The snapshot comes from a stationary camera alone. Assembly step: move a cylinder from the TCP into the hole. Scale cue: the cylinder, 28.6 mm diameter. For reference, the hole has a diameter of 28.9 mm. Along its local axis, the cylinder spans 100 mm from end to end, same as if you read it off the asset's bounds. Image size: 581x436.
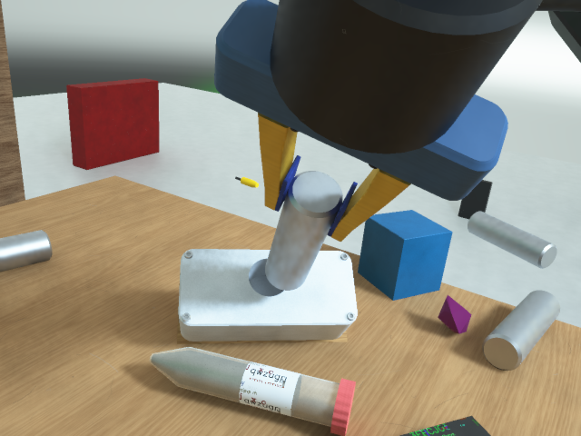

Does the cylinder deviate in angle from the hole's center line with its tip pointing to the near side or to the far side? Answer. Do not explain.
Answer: near side

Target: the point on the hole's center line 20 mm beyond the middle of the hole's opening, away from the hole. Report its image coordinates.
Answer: (272, 266)

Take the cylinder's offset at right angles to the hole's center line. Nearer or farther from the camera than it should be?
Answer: nearer

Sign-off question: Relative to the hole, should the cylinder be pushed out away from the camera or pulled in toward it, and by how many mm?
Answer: Out away from the camera, 1 mm

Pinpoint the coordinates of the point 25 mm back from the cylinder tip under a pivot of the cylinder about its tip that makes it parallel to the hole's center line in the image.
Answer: (291, 257)

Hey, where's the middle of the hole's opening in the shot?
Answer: (268, 277)

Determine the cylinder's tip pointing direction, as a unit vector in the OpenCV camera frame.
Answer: [-0.16, 0.48, 0.86]

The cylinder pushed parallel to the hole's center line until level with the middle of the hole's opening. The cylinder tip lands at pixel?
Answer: (281, 283)

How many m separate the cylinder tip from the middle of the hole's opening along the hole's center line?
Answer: 0.022 m

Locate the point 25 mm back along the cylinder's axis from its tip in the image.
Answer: (291, 255)

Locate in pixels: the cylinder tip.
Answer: (285, 271)

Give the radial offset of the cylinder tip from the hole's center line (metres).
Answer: 0.010
